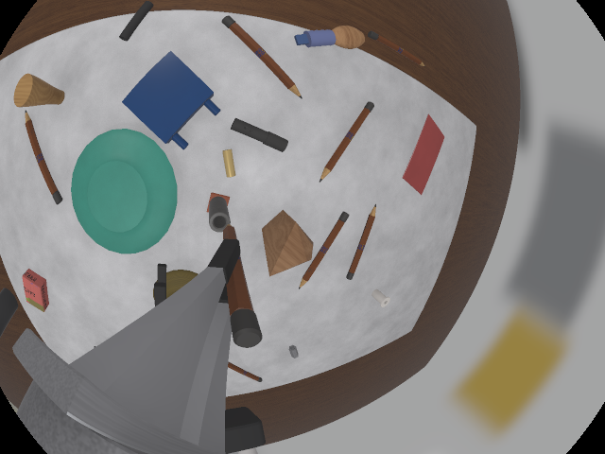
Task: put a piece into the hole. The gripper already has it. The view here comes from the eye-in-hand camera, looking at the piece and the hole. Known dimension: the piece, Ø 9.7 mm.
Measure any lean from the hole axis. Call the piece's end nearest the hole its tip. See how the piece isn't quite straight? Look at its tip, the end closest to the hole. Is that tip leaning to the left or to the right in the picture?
Right

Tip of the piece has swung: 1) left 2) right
2

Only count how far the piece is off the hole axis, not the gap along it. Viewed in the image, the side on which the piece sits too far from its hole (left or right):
Right

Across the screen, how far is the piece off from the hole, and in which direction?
6.9 mm to the right

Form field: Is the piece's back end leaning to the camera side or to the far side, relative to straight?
The back end leans 7° to the camera side.

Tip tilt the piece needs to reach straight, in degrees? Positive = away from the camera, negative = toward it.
-7°

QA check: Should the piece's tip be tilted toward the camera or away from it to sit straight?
The tip should be tilted 7° toward the camera.
